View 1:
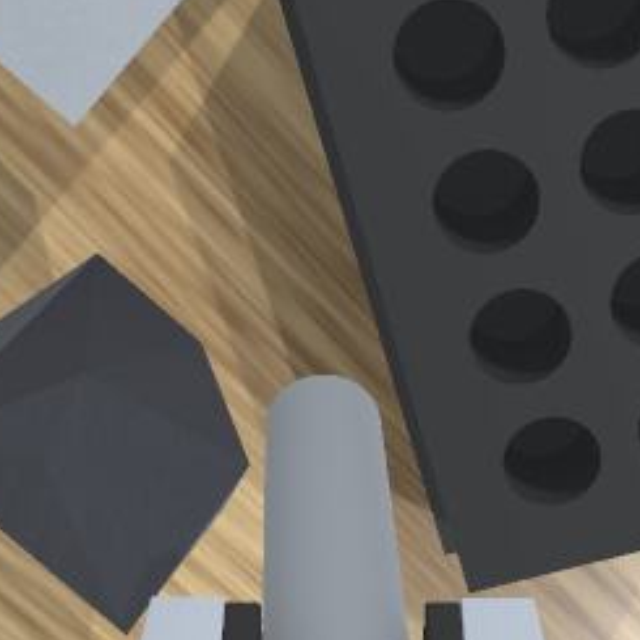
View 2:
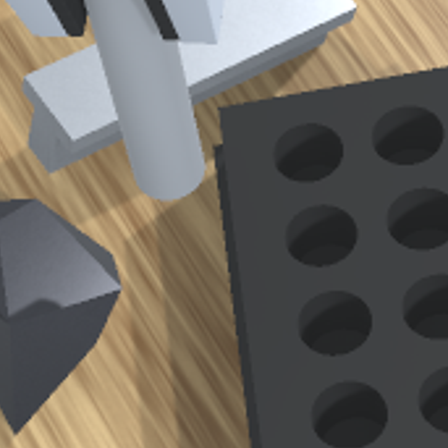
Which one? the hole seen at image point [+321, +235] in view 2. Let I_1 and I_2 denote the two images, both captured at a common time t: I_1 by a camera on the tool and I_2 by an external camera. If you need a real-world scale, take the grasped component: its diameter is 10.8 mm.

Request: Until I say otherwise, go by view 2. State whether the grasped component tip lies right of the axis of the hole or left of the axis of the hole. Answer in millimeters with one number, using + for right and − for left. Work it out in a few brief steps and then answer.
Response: Tip at [170, 173], hole at [321, 235]
Gap along the axis ≈ 33.9 mm
Pushed straight in, it lands at [204, 282]
Its miss has a component of 124.2 px left
Scale that way ≈ 6.13 px/mm
Offset = 124.2 / 6.13 = 20.3 mm
=> -20.3
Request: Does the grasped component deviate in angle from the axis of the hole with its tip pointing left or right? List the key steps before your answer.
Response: Tip at [170, 173]
30 mm back along its center line: [141, 61]
If it were straight, that would be at [134, 58]
The difference has a component of 6.9 px right
At about 7.21 px/mm, that's 6.9 / 7.21 = 1.0 mm
Its back end leans asin(1.0 / 30) = 2° that way, so its tip points left
=> left
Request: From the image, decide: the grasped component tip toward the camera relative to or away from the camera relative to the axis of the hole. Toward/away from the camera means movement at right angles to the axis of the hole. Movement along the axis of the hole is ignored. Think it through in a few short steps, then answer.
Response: View 2: tip at [170, 173], hole at [321, 235]
View 1: tip at [323, 422], hole at [486, 202]
Let g be the gap along the axis, d the offset away from view 2's camera, and s the offset to the right in view 2
s ≈ -20.3 mm
In view 2 it looks 13.9 mm out along the axis: 0.52 g + 0.85 d + 0.05 s = 13.9
In view 1 it looks 15.7 mm out along the axis: 0.31 g - 0.94 d - 0.1 s = 15.7
Solving: g = 34.1 mm, d = -3.3 mm
=> toward
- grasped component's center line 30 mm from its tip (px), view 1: [332, 593]
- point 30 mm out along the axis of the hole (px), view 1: [511, 302]
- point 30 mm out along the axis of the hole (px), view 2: [299, 135]
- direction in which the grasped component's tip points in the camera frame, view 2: [0.23, 0.50, 0.84]
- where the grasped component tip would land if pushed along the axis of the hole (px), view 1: [327, 292]
